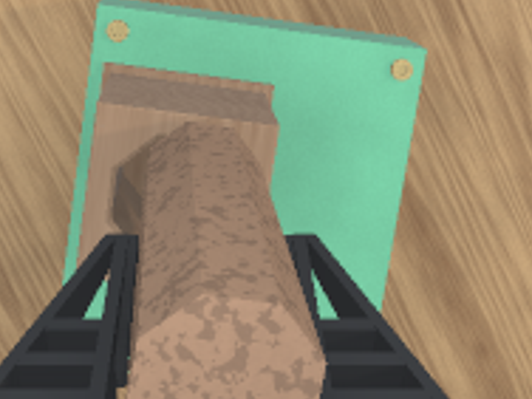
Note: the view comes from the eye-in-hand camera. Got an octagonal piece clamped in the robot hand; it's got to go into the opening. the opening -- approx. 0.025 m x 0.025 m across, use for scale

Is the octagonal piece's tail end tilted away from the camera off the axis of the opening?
Yes
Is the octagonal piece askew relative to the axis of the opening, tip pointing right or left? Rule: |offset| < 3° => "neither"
neither
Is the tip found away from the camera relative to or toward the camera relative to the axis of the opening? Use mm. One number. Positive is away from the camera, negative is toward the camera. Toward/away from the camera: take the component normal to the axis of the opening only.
-6.0
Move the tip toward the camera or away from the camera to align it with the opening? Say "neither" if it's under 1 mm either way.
Away
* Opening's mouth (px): (176, 202)
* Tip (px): (201, 177)
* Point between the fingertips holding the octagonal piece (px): (210, 242)
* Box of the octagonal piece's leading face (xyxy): [144, 122, 258, 231]
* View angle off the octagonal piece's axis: 20°
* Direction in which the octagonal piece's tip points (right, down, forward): [-0.05, -0.17, 0.98]
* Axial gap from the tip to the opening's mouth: 2.4 mm
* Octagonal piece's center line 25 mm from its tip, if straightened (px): (204, 224)
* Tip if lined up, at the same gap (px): (176, 207)
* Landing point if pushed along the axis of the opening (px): (201, 173)
